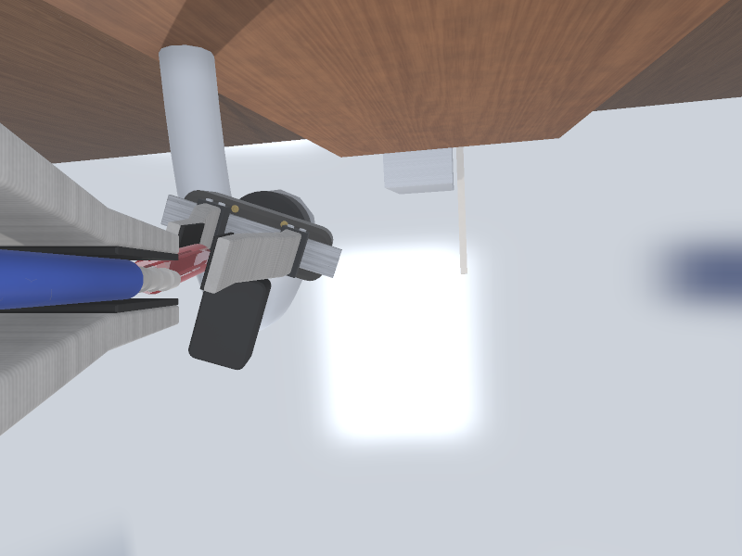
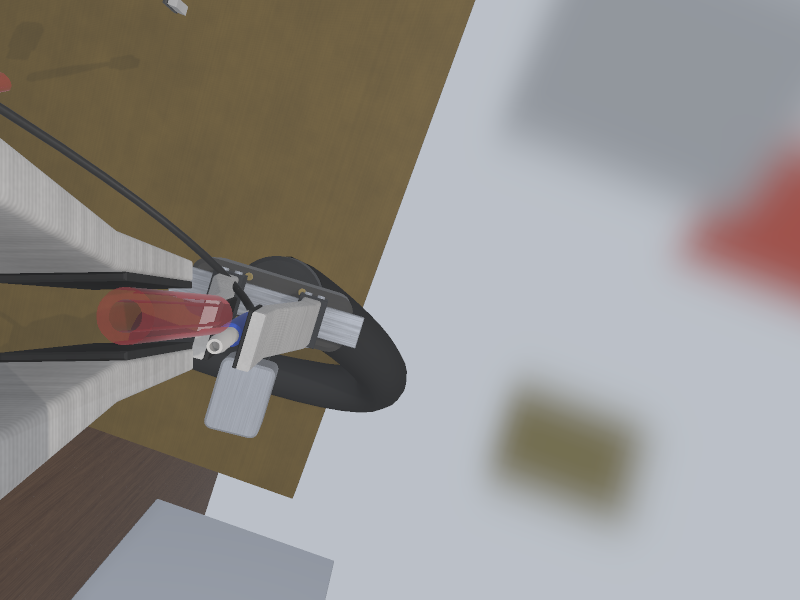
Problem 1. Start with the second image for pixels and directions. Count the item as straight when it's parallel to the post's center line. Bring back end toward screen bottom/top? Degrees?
Toward screen bottom, 6°

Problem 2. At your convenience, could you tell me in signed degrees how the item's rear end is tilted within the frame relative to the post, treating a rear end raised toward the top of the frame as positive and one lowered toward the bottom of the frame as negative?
+6°

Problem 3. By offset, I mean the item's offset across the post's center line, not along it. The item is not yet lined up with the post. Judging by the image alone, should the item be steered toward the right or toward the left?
Toward the left

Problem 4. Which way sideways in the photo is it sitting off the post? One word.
right

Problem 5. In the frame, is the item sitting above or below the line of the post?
Above

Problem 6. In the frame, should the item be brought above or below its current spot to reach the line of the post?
Below

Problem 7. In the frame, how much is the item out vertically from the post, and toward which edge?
11.7 mm, toward the top edge

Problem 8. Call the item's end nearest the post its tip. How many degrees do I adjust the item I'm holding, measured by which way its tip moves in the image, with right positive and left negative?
-8°

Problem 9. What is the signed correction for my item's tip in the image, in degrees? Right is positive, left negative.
-8°
